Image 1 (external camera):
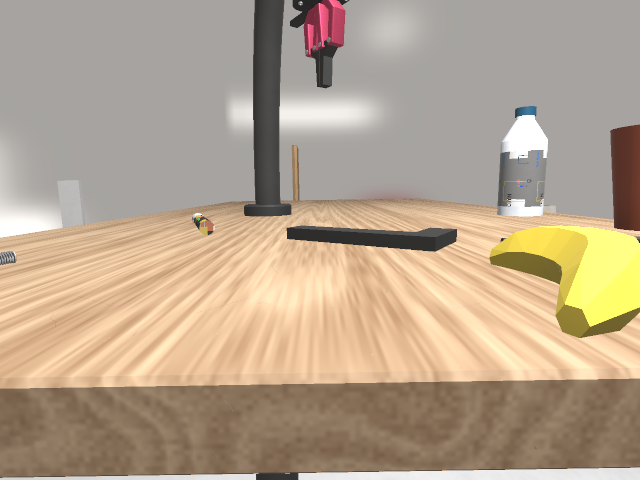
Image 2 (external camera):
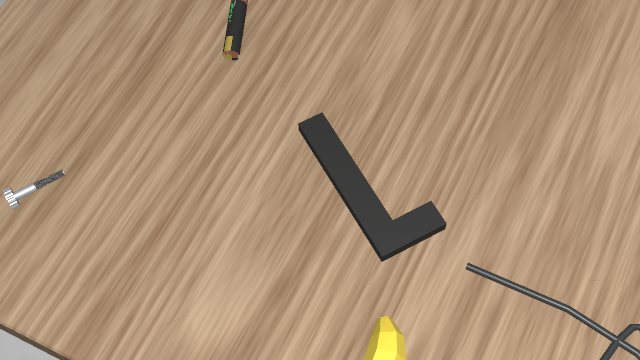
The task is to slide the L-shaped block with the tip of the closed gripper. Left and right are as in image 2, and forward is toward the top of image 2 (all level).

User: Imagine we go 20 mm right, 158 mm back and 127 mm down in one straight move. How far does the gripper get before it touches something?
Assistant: All the way
